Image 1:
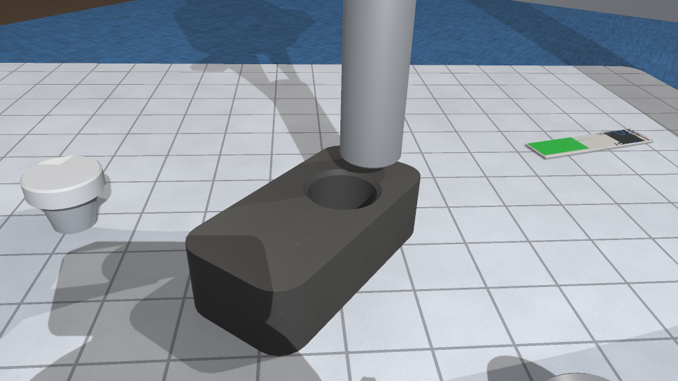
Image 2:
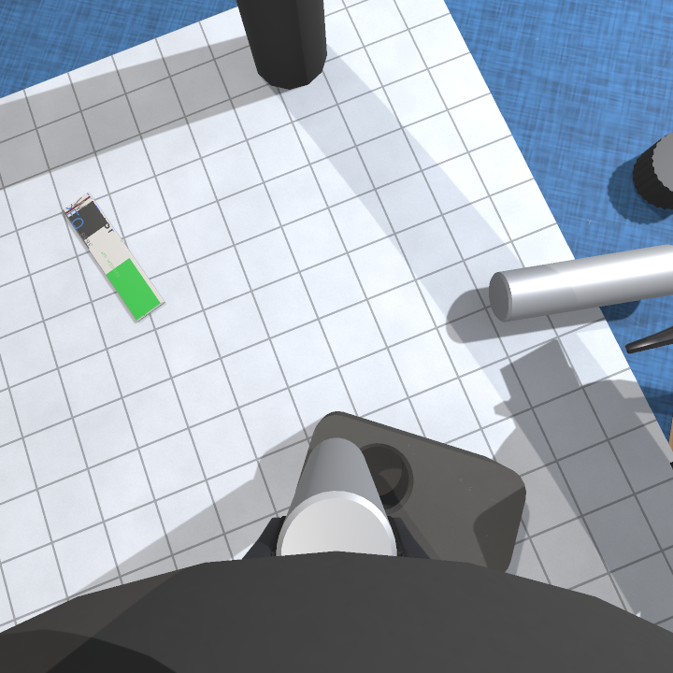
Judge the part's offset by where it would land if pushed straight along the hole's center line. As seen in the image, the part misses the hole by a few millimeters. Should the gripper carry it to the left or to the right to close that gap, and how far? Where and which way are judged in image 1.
To the left, 11.5 mm
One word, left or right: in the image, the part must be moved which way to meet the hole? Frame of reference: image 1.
left
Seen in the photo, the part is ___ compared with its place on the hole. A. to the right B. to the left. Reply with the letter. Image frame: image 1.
A
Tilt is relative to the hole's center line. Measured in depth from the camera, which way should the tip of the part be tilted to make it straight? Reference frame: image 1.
Toward the camera
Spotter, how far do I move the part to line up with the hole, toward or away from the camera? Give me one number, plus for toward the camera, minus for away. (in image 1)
+17.7 mm
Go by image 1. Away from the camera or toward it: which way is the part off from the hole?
away
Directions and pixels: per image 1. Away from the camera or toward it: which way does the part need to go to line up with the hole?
toward
